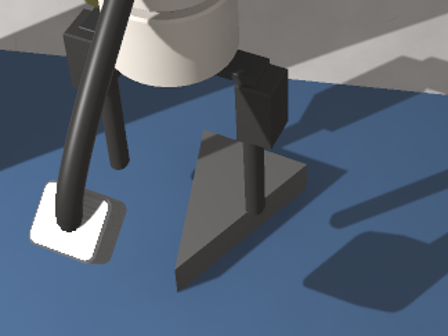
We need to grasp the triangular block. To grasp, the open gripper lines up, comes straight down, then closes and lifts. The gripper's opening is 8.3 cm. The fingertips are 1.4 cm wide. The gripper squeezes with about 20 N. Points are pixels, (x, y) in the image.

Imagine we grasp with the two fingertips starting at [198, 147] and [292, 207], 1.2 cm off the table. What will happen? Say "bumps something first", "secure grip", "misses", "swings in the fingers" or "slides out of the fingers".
secure grip
